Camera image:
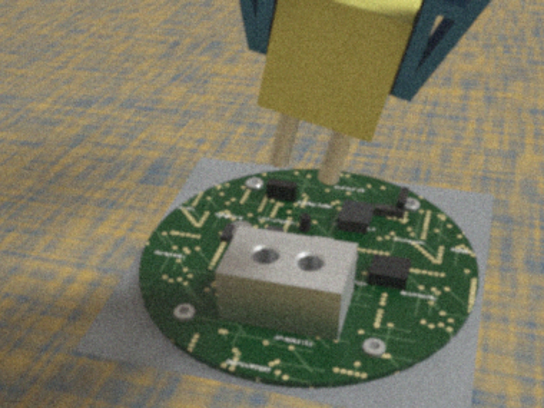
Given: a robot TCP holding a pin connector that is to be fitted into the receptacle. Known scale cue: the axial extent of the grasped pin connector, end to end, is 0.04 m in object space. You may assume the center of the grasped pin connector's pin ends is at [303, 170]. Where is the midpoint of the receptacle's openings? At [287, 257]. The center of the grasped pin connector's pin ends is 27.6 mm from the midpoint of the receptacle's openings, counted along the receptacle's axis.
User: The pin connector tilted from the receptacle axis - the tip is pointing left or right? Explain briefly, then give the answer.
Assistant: Tip at [303, 170]
30 mm back along its center line: [338, 43]
If it were straight, that would be at [306, 37]
The difference has a component of 32.6 px right
At about 5.06 px/mm, that's 32.6 / 5.06 = 6.4 mm
Its tail end leans asin(6.4 / 30) = 12° that way, so its tip points left
Answer: left
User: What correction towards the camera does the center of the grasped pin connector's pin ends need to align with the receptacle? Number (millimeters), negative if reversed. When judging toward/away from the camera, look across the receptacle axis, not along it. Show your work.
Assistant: Tip at [303, 170], receptacle at [287, 257]
Gap along the axis ≈ 27.6 mm
Pushed straight in, it lands at [301, 264]
Its miss has a component of 6.8 px closer to the camera
Scale that way ≈ 2.42 px/mm
Offset = 6.8 / 2.42 = 2.8 mm
Answer: -2.8
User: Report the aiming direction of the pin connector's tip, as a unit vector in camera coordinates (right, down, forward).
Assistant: [-0.17, 0.65, 0.74]
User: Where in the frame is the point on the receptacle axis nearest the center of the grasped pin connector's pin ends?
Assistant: [288, 163]
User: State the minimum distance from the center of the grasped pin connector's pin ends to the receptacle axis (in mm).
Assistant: 4.5 mm
